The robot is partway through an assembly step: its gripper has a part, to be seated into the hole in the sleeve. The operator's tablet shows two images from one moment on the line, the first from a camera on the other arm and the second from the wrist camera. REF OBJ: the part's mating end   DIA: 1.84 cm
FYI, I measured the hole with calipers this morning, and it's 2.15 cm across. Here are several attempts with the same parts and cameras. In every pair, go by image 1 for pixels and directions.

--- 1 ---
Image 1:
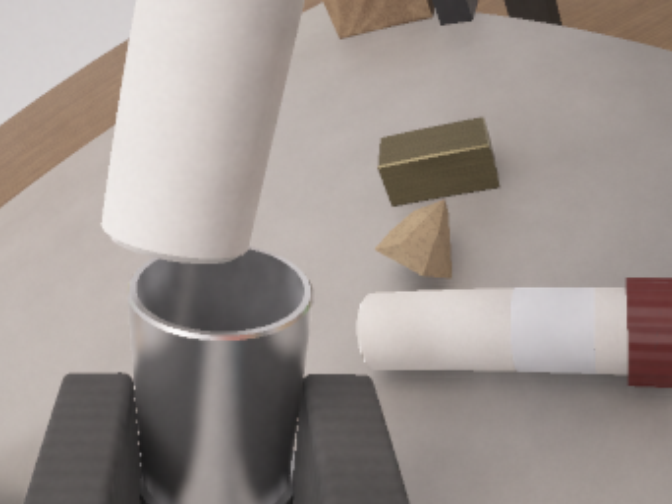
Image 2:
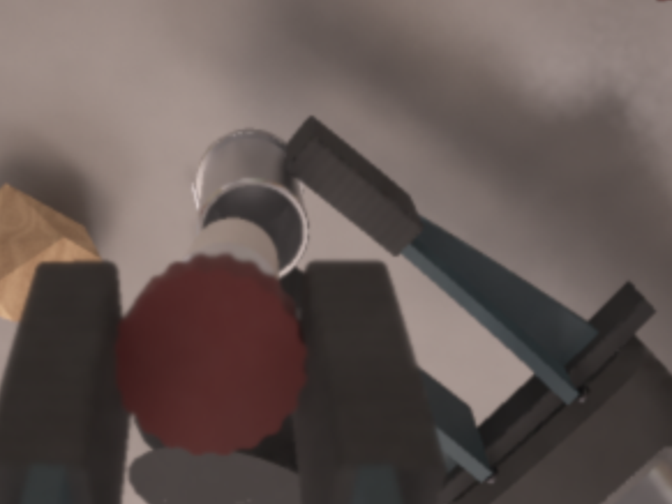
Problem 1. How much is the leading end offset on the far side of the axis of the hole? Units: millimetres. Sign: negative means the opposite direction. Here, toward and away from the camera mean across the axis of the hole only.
1.0

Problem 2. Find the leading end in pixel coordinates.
[174, 240]

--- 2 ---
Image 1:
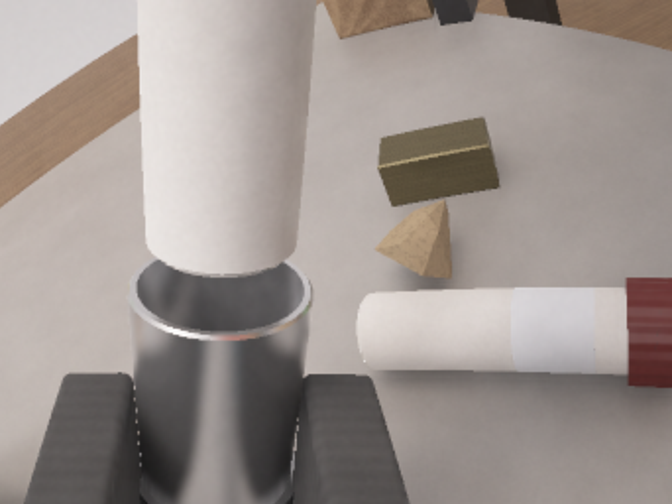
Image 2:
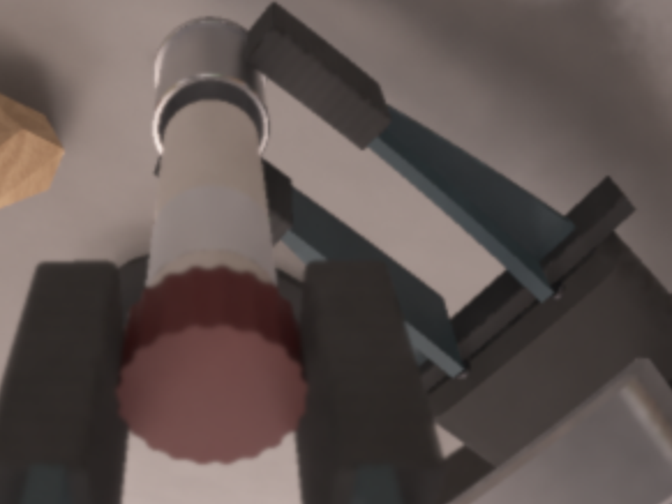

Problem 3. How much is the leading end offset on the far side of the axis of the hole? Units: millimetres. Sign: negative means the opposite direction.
0.0

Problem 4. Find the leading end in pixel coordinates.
[221, 244]

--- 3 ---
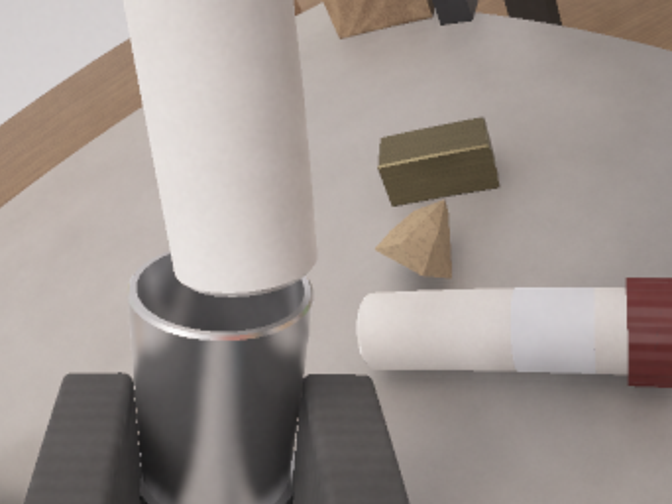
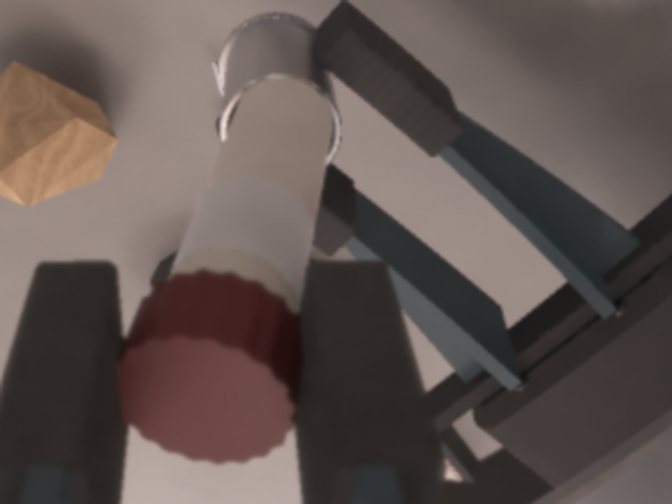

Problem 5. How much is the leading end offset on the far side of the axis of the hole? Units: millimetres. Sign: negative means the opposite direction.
1.8

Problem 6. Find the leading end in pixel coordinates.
[246, 267]

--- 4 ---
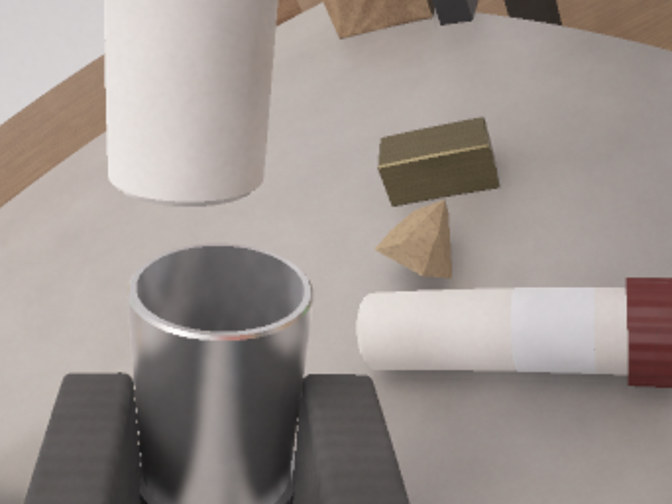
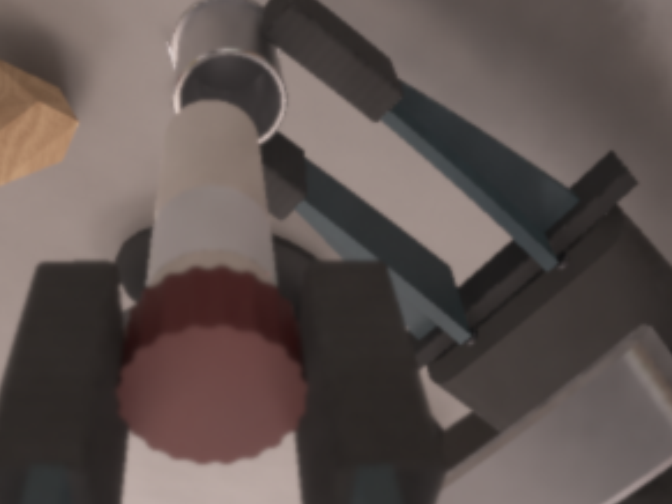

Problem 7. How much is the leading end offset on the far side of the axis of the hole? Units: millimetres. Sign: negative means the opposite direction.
1.9

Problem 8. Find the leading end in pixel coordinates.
[186, 180]

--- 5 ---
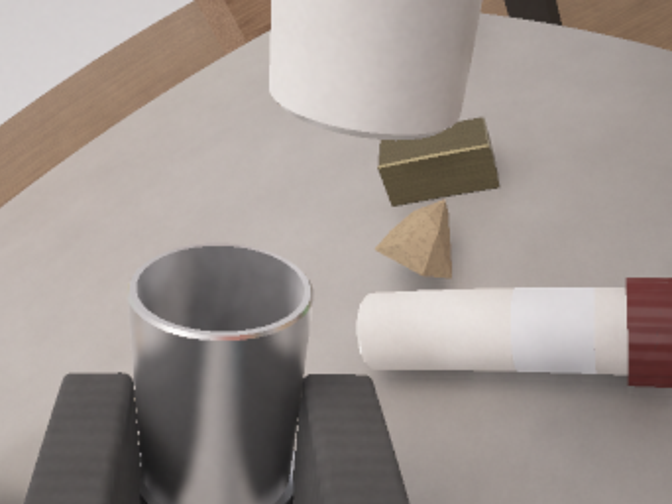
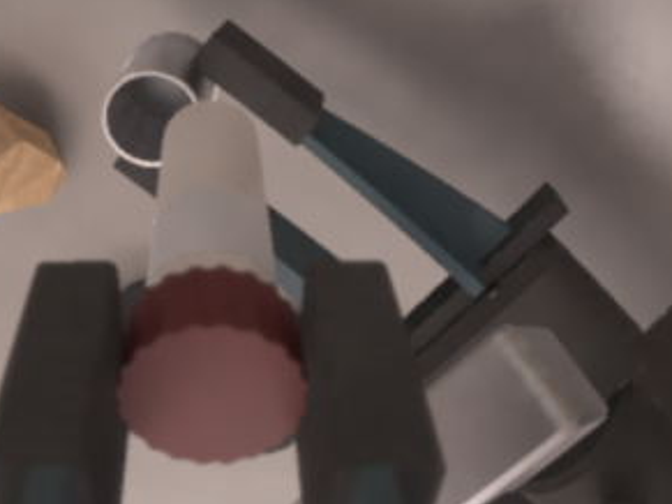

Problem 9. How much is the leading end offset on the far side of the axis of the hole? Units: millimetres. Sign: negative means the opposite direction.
-8.7

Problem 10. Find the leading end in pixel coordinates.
[364, 103]

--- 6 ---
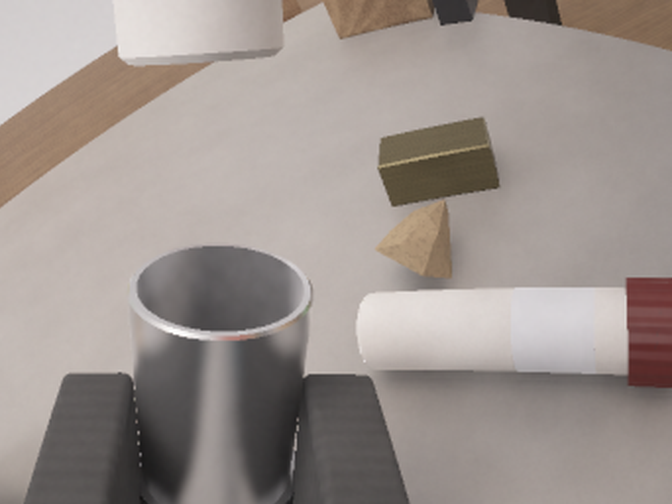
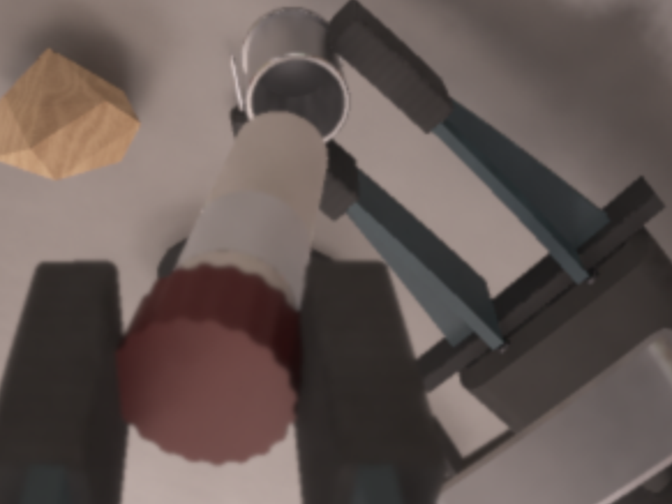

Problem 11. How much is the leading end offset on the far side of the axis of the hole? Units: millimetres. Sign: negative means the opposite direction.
3.8

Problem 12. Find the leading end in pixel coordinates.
[201, 57]
